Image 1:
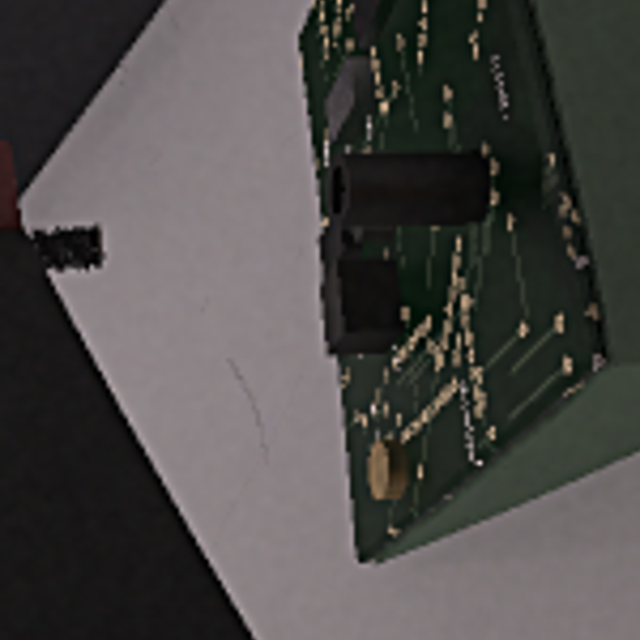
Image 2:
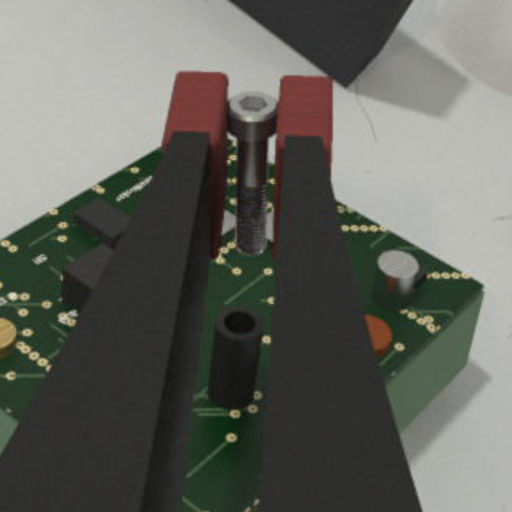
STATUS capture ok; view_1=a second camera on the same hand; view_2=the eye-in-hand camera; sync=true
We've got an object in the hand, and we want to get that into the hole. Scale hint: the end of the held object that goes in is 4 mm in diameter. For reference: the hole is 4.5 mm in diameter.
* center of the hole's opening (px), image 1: (337, 190)
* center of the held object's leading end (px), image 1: (101, 247)
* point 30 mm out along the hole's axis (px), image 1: (7, 188)
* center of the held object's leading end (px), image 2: (250, 245)
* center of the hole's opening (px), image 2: (239, 322)
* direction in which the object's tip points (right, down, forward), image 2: [-0.04, 0.87, 0.49]
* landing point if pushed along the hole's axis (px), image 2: (234, 377)
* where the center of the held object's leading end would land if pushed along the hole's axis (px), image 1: (367, 245)
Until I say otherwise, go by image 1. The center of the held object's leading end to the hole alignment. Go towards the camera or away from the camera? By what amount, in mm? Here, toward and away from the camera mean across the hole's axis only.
9.2 mm away
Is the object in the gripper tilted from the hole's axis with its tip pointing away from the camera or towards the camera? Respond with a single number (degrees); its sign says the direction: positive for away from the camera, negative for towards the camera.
-2.0
